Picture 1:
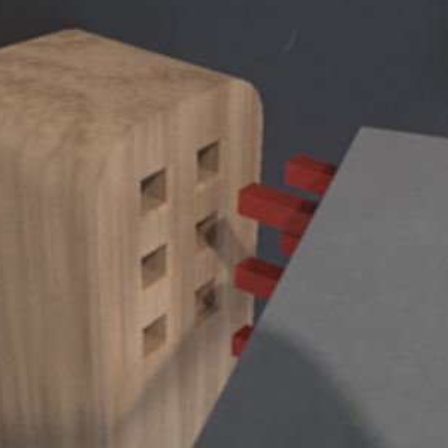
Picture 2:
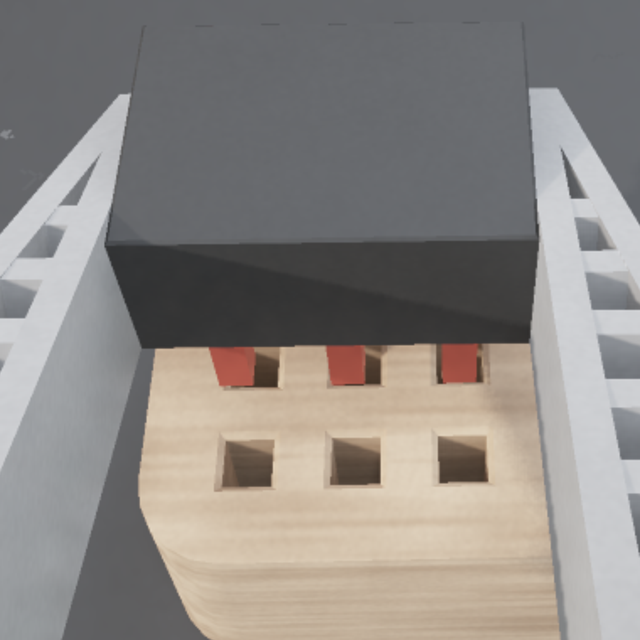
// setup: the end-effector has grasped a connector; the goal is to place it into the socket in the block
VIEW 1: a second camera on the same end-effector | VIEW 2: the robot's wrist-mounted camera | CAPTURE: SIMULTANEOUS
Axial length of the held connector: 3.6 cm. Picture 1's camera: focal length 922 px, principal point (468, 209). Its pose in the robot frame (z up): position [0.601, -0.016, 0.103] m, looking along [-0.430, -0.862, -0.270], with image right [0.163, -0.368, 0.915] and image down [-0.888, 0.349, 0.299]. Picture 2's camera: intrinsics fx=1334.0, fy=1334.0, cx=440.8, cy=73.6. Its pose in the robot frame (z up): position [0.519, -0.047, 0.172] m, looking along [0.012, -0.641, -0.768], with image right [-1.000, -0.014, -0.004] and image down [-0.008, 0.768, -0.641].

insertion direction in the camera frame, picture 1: [-0.92, -0.30, 0.27]
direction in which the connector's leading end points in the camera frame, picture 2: [0.00, 0.64, 0.77]
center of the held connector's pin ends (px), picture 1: (265, 254)
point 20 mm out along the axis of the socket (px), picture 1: (302, 295)
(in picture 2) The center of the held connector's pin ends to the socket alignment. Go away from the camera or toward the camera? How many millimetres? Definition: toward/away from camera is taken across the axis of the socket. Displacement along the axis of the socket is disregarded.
toward, 6 mm
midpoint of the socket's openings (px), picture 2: (356, 408)
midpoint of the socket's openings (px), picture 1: (184, 251)
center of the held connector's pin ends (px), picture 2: (350, 320)
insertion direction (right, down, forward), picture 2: [0.00, 0.64, 0.77]
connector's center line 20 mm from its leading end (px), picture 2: (338, 220)
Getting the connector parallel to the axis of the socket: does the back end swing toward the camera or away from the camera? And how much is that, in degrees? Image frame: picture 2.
0°
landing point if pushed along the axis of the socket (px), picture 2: (354, 362)
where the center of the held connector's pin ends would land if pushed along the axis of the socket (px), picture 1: (208, 233)
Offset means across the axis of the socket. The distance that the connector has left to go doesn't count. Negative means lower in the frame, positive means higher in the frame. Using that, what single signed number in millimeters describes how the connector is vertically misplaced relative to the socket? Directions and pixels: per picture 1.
+4 mm
